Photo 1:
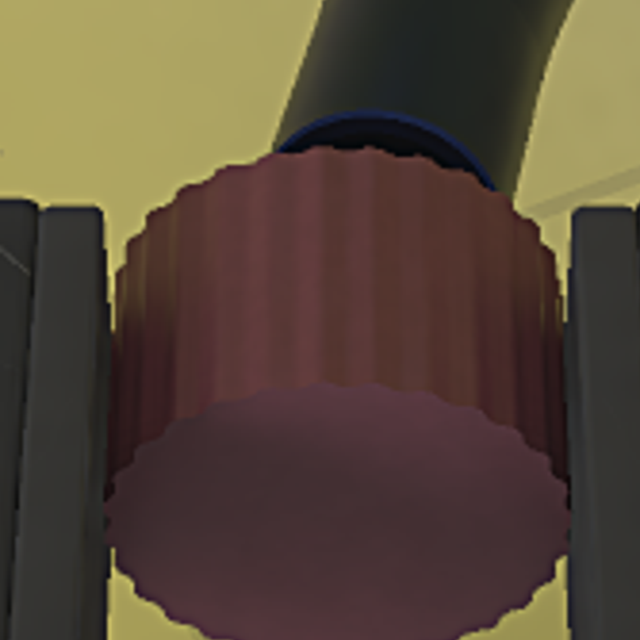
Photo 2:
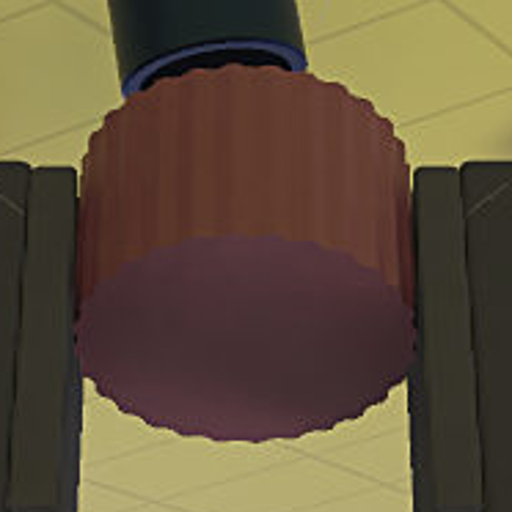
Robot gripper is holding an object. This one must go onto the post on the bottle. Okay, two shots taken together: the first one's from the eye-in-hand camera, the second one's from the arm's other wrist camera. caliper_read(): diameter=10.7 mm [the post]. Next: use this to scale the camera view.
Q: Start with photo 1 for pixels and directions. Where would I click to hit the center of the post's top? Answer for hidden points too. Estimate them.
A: [378, 223]
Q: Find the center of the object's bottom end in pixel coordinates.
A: [338, 295]
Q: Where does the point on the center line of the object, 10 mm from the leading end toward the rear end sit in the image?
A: [338, 494]
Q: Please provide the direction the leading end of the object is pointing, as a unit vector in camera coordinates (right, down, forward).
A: [0.00, -0.73, 0.68]
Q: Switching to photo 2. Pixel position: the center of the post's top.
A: [215, 81]
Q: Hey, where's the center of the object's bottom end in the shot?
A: [245, 175]
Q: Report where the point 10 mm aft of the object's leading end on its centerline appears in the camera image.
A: [245, 318]
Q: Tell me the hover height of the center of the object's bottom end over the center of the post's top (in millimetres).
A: 6 mm
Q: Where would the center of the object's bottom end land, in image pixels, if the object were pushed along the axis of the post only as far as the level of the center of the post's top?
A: [228, 79]
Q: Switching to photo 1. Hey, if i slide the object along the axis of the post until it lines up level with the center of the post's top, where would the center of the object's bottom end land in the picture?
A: [360, 223]
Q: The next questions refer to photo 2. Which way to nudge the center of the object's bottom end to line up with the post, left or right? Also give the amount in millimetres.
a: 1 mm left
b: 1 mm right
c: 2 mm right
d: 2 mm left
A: a
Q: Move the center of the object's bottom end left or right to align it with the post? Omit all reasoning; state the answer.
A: left
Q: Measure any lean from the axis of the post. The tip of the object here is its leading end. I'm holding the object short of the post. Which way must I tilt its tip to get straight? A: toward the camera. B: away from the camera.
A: A
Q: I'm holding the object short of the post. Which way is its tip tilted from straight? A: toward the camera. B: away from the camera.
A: B
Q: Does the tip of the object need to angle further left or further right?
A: Further left
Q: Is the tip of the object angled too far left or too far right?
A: Too far right
